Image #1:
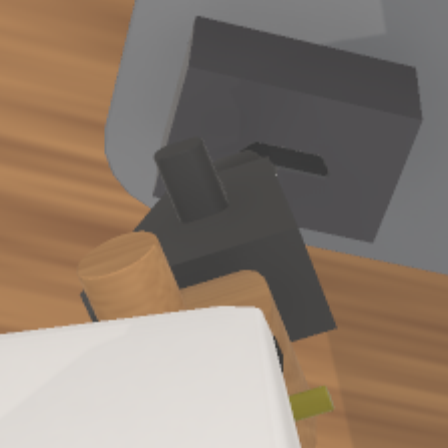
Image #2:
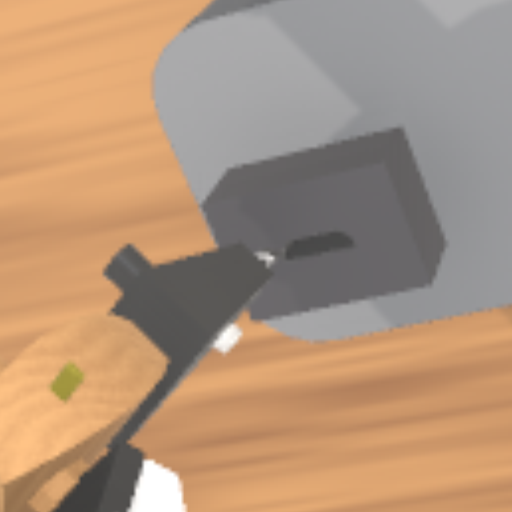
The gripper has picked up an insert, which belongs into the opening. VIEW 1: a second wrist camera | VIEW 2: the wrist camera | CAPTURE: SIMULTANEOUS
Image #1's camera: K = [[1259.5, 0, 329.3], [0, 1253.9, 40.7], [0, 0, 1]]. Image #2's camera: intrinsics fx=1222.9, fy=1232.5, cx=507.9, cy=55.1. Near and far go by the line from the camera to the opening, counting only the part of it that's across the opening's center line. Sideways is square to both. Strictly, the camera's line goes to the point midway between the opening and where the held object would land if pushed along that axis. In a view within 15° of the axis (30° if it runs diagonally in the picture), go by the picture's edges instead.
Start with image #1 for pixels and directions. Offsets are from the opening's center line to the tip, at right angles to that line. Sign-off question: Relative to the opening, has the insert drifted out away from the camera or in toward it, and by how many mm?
In toward the camera, 1.3 mm
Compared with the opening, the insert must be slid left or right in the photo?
Right
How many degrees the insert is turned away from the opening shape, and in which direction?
35° counterclockwise
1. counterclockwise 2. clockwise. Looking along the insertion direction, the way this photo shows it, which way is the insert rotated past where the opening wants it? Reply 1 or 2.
1
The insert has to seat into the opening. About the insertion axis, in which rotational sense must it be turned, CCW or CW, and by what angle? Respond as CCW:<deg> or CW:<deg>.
CW:35
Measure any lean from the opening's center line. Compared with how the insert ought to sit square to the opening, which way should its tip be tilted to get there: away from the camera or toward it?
Toward it
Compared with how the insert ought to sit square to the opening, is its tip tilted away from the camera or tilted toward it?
Away from the camera
